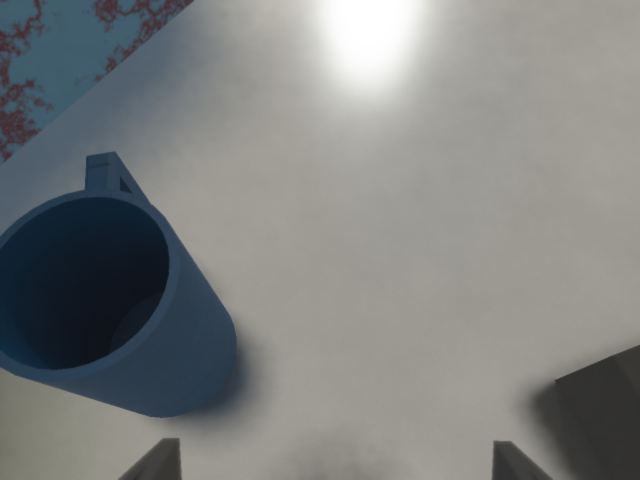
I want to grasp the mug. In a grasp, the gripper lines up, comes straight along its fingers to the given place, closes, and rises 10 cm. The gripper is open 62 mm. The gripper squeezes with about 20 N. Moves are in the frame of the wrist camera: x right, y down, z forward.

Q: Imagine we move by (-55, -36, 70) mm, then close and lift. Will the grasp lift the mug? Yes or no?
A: Yes

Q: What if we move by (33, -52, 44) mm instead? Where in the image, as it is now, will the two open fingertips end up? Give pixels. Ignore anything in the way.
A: (336, 212) and (550, 211)

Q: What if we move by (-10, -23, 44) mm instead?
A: (192, 312) and (404, 312)

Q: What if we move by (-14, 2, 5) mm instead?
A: (123, 459) and (417, 462)

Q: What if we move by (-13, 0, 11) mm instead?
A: (137, 436) and (415, 439)
